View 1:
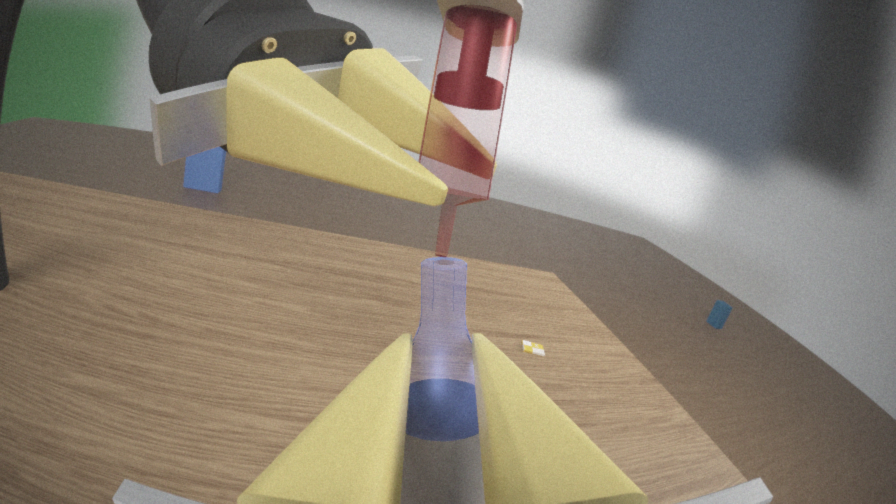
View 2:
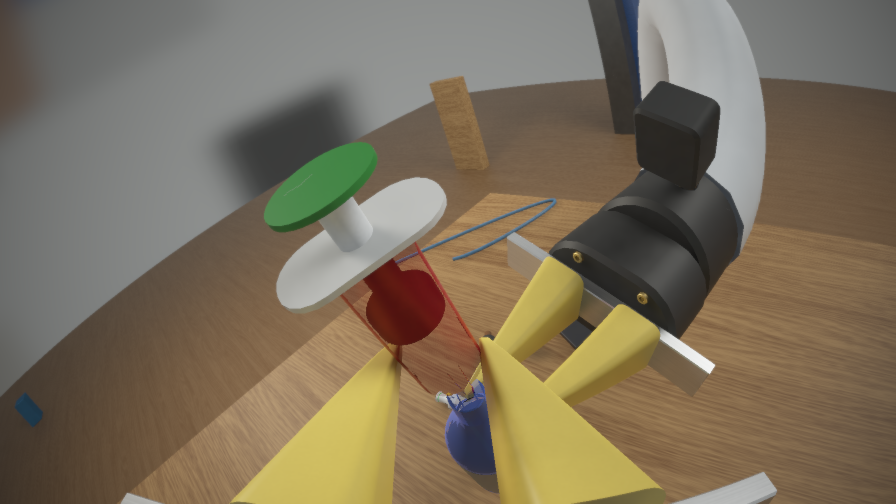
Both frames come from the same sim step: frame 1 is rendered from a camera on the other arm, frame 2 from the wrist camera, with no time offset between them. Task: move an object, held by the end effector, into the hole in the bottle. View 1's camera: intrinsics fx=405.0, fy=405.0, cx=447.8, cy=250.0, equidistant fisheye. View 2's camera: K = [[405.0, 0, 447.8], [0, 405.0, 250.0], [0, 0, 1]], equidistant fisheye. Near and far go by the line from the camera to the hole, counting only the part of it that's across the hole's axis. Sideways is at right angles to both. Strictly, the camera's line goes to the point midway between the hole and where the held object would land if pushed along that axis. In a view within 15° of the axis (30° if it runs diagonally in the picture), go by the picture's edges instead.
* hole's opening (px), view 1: (443, 262)
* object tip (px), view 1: (440, 255)
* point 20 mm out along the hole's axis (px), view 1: (445, 189)
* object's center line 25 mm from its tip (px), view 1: (456, 164)
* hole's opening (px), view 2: (465, 393)
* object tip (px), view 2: (469, 390)
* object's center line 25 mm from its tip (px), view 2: (438, 350)
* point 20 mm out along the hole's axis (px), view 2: (451, 367)
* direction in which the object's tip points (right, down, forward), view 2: [0.37, 0.69, 0.62]
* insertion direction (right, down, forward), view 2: [0.23, 0.67, 0.70]
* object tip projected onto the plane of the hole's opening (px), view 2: (470, 392)
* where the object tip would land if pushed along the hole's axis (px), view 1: (440, 263)

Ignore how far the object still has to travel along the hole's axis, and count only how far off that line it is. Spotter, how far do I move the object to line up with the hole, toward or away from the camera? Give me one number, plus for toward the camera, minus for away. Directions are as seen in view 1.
-1.3 mm

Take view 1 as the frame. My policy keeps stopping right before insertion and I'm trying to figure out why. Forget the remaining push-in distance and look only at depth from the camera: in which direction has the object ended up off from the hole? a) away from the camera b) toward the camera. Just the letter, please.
b

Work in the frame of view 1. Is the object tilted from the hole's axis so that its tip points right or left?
left

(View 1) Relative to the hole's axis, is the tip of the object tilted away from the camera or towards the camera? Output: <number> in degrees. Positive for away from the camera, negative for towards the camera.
-4.0
